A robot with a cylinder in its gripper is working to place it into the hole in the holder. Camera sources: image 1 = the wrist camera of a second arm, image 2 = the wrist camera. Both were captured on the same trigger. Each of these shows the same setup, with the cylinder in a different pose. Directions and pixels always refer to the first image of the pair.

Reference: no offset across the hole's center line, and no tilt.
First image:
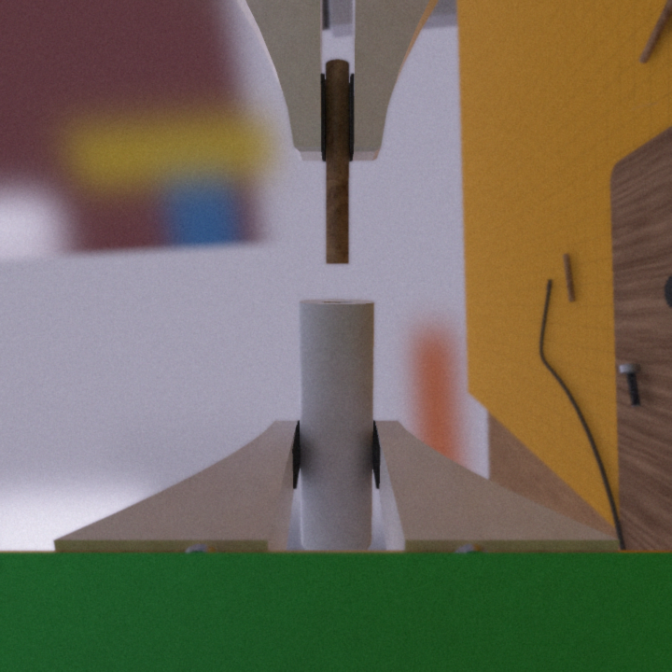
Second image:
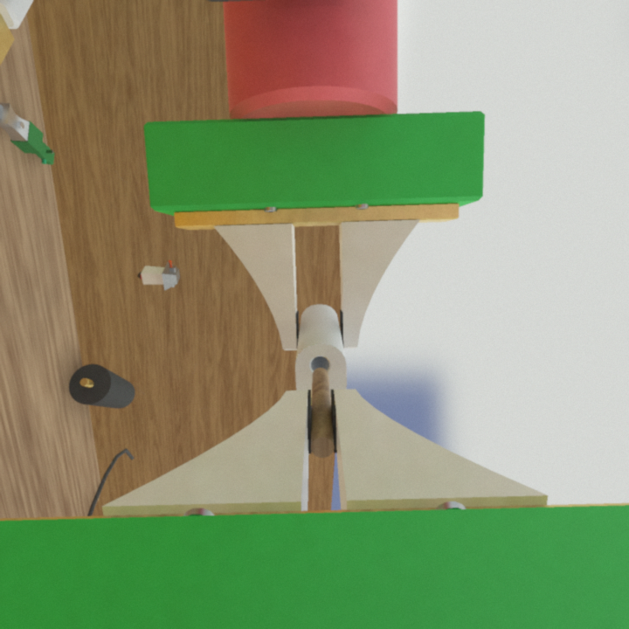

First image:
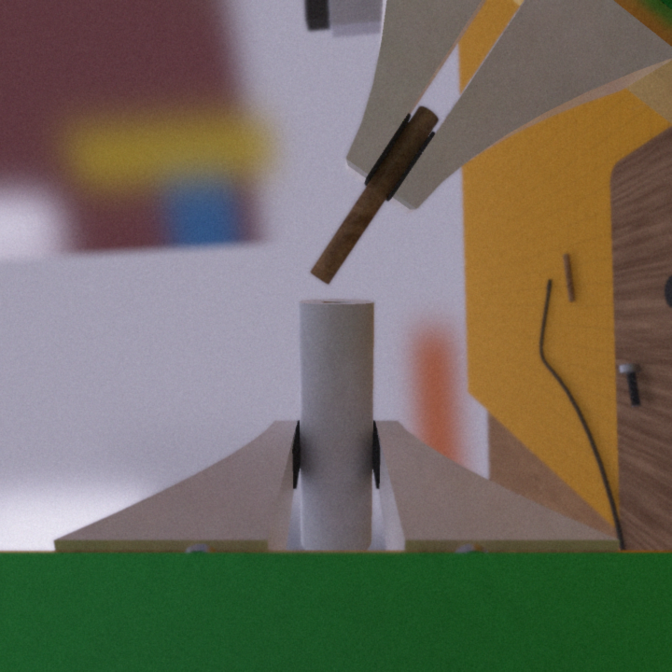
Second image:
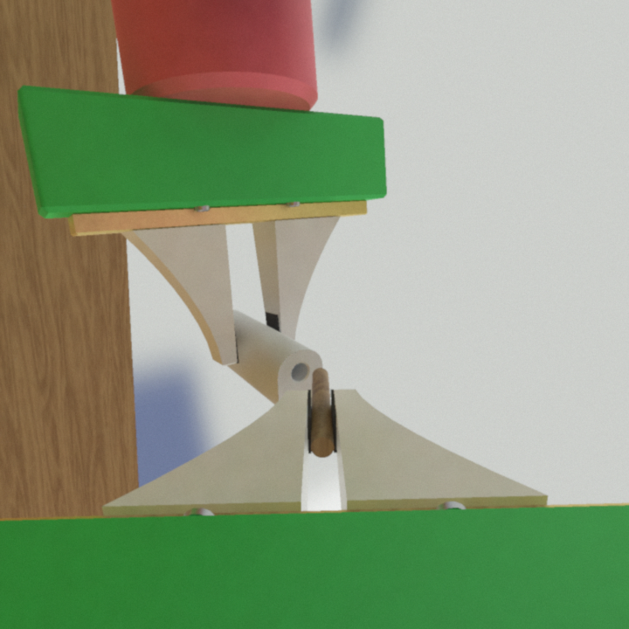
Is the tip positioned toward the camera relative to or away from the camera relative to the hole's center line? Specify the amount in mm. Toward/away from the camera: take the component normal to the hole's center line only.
0 mm
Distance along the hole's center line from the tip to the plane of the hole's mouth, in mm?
5 mm

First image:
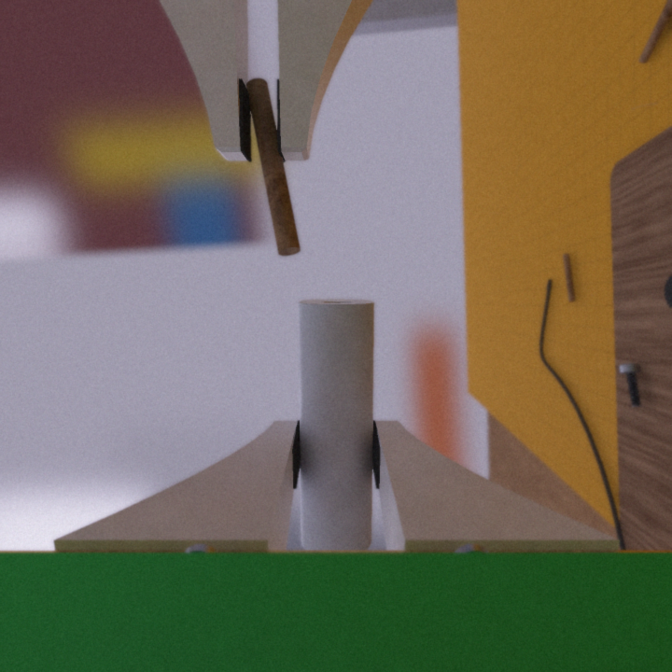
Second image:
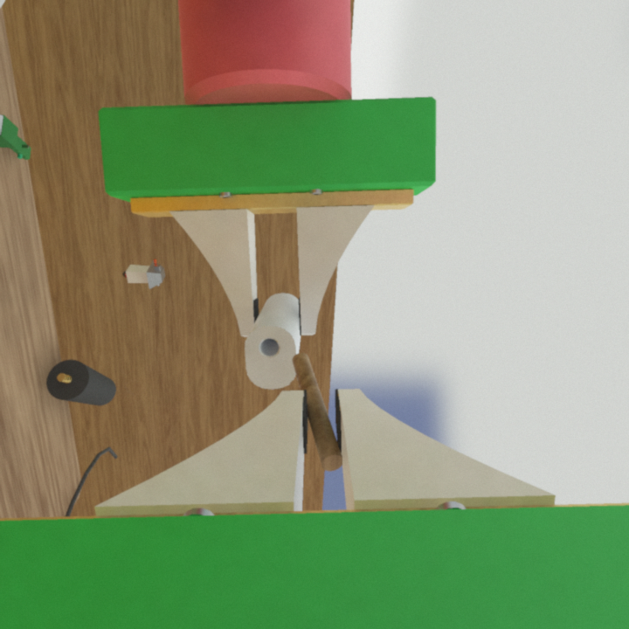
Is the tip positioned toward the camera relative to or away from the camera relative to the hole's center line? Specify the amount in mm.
away, 1 mm
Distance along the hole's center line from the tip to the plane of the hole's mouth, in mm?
11 mm
